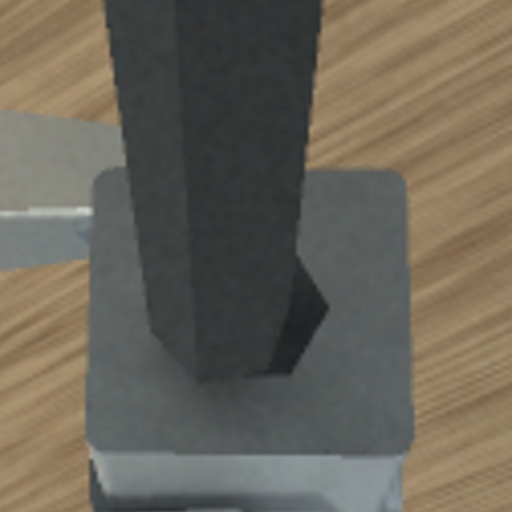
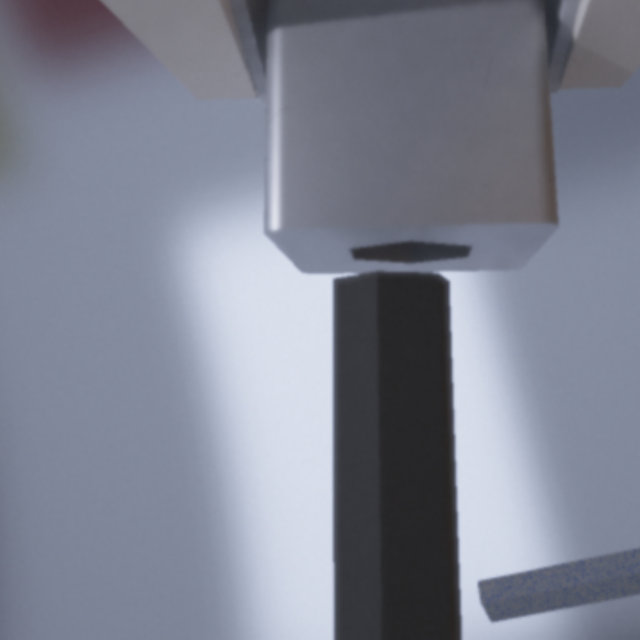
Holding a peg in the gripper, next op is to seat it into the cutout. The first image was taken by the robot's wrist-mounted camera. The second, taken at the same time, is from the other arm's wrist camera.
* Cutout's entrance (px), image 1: [248, 307]
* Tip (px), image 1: [220, 318]
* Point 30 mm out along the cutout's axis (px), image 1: [253, 178]
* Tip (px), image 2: [392, 279]
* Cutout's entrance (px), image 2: [410, 253]
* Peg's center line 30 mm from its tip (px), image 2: [398, 627]
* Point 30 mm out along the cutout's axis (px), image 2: [418, 584]
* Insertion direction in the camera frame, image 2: [-0.01, -0.97, 0.23]
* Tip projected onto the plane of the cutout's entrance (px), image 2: [391, 249]
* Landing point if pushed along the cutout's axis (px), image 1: [220, 328]

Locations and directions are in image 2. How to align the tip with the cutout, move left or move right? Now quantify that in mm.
Right, 1.8 mm

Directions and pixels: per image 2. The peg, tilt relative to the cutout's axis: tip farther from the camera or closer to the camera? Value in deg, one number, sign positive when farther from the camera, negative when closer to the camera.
0.0

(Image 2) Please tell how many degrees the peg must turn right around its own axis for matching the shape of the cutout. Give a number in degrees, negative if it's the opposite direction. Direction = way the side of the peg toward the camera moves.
12.2

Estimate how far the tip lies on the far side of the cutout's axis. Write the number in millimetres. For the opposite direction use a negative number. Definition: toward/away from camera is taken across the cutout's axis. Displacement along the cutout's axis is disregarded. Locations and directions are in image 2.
-2.3
